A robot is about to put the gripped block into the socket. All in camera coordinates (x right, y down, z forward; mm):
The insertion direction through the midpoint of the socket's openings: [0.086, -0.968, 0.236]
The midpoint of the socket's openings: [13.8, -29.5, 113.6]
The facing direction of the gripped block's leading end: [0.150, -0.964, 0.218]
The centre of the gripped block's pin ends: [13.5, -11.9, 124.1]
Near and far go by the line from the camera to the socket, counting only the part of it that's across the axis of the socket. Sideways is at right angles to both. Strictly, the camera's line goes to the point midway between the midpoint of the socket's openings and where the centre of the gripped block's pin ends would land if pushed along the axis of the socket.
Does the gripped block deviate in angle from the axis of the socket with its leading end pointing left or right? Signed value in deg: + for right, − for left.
3.8
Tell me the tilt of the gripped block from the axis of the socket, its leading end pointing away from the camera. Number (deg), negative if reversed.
-0.6
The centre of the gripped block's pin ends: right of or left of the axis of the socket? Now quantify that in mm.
0 mm
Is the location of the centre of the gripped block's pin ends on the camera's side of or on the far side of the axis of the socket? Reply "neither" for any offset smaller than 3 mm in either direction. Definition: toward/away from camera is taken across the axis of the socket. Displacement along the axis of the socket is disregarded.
far side
